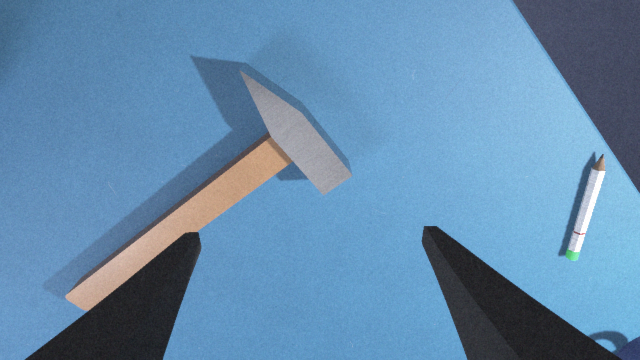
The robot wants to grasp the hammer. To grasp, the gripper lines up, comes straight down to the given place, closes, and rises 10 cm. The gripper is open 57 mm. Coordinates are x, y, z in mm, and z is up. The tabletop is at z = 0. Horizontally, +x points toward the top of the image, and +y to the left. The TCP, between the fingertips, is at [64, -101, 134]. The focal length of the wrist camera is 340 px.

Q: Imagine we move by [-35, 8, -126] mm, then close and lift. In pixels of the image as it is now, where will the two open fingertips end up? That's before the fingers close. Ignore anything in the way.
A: [251, 162] and [341, 160]

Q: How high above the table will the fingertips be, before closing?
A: 9 mm

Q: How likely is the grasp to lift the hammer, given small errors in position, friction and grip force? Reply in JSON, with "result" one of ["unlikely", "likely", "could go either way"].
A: {"result": "unlikely"}
